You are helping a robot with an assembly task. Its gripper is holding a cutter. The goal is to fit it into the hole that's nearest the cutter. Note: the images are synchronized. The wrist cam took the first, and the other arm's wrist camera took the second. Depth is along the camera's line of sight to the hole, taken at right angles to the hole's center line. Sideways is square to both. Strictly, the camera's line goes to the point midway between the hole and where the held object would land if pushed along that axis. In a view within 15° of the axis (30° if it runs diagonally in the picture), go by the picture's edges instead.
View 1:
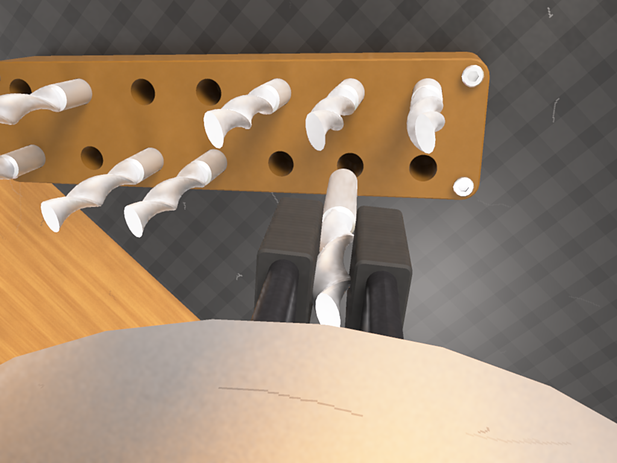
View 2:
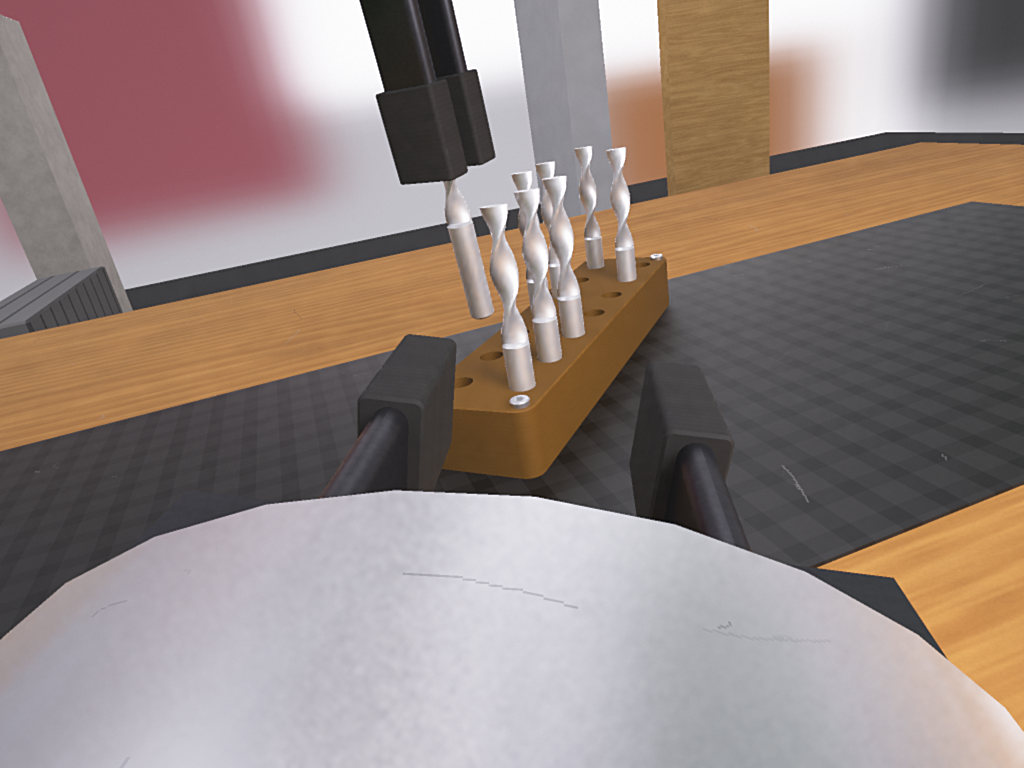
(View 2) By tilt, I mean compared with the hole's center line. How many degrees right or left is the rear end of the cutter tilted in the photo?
3.7° left.

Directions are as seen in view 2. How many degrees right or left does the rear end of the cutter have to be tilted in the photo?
3.7° right.

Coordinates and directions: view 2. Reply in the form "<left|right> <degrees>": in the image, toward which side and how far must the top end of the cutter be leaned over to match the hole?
right 3.7

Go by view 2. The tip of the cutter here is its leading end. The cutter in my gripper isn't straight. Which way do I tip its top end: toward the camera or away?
Away from the camera.

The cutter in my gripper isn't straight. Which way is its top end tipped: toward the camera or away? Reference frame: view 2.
Toward the camera.

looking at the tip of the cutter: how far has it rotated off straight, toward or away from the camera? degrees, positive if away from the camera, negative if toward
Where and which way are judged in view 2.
+5.2°
